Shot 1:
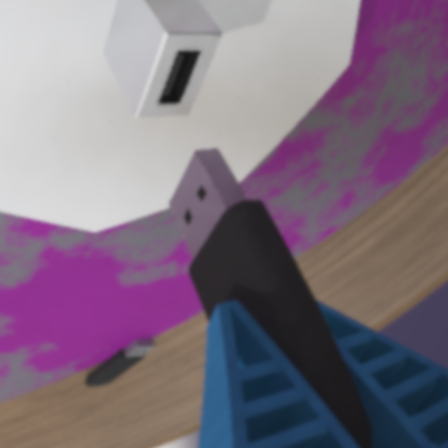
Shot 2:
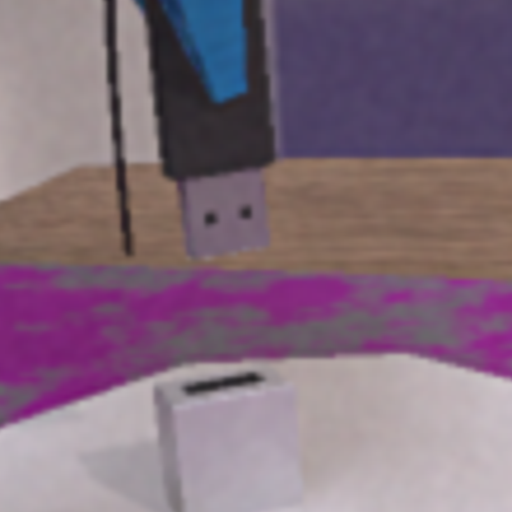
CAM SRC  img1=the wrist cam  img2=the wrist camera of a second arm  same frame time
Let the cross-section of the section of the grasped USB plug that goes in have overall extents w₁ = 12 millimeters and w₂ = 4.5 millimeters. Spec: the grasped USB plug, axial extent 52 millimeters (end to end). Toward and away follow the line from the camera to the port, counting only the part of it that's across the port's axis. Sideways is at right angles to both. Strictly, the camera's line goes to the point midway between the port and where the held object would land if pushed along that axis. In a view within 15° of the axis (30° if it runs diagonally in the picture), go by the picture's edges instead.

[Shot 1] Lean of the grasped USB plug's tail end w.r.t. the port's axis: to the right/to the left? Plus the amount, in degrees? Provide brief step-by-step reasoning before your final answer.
Leading end at (192, 176)
20 mm back along its center line: (245, 283)
If it were straight, that would be at (240, 286)
The difference has a component of 6.3 px to the right
At about 7.35 px/mm, that's 6.3 / 7.35 = 0.9 mm
Its tail end leans asin(0.9 / 20) = 3° that way, so its leading end points to the left
=> 3° right
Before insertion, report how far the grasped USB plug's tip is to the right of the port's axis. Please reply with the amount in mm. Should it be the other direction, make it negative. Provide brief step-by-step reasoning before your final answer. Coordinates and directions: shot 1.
Leading end at (192, 176), port at (179, 77)
Gap along the axis ≈ 23.0 mm
Pushed straight in, it lands at (143, 79)
Its miss has a component of 32.0 px to the left
Scale that way ≈ 5.37 px/mm
Offset = 32.0 / 5.37 = 6.0 mm
=> -6.0
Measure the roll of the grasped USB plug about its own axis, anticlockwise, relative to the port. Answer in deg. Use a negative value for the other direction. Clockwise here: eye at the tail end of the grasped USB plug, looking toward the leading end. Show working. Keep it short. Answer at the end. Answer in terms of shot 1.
Across its leading end, its midline runs from (180, 177) to (203, 175)
Matched to the port, that would run from (180, 177) to (203, 174)
So it's rolled about 1° clockwise
=> -1
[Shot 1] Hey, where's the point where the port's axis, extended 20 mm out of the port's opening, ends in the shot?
(224, 157)
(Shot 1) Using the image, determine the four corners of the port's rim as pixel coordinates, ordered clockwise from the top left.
(177, 50), (201, 50), (179, 103), (157, 104)
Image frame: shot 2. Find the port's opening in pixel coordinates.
(222, 383)
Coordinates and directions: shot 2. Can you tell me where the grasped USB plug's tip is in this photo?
(228, 251)
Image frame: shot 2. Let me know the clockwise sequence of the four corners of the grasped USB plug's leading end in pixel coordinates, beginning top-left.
(185, 255), (261, 241), (271, 246), (193, 260)
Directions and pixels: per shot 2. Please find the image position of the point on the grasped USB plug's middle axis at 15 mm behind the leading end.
(217, 150)
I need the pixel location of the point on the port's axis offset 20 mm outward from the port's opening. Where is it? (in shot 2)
(212, 260)
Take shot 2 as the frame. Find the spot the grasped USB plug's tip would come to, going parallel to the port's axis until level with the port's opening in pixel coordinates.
(239, 397)
